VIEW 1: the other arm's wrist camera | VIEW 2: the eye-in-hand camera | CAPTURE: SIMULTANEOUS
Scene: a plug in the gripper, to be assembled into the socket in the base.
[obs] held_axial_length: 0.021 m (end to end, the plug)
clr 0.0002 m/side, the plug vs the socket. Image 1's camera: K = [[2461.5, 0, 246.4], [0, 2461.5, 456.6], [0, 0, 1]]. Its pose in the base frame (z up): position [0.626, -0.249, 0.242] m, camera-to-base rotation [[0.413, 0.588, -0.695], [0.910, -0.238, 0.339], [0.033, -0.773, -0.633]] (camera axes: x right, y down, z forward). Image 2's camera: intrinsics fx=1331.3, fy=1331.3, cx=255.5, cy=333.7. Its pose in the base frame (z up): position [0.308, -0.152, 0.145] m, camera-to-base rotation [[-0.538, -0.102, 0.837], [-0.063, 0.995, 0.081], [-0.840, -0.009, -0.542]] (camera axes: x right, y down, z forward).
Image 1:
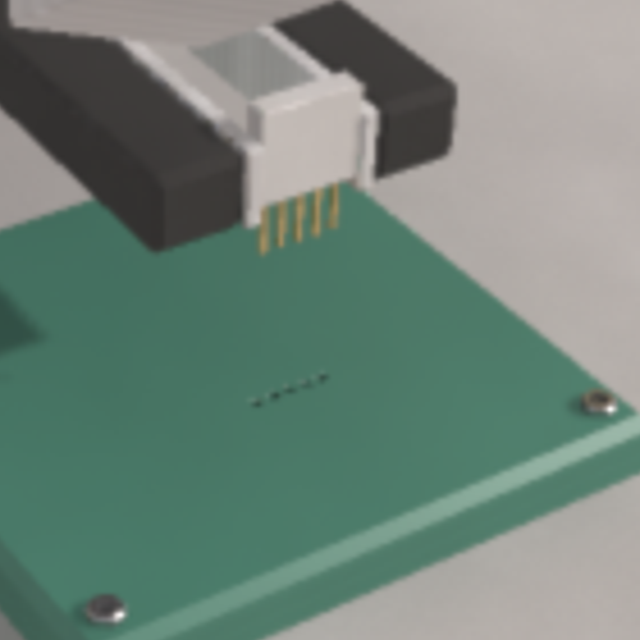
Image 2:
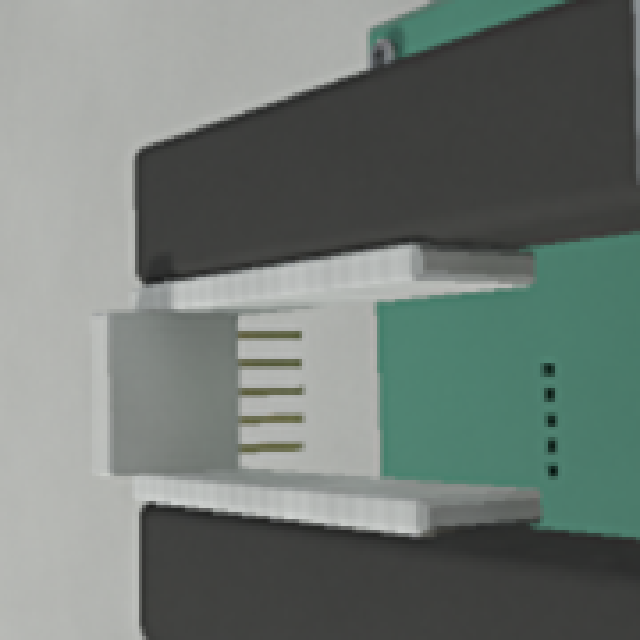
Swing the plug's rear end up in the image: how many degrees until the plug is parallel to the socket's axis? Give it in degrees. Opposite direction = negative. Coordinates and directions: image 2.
0
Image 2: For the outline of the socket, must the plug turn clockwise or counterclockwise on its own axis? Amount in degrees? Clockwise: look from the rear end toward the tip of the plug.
Counterclockwise, 1°
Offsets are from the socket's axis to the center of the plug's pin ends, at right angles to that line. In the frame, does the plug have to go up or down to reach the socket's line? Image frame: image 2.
It has to go down in the frame.
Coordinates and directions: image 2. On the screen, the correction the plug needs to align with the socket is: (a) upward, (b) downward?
(b) downward
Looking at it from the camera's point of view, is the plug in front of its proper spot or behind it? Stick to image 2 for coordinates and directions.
behind
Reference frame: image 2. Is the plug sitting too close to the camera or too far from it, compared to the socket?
Too far
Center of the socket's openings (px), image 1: (289, 389)
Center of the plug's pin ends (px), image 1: (297, 239)
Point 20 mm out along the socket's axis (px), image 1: (296, 262)
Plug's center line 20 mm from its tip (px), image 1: (305, 95)
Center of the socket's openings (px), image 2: (550, 419)
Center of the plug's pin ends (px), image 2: (301, 390)
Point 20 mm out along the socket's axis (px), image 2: (393, 425)
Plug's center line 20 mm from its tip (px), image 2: (105, 394)
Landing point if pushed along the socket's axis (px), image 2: (517, 387)
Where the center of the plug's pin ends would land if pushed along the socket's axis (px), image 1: (287, 416)
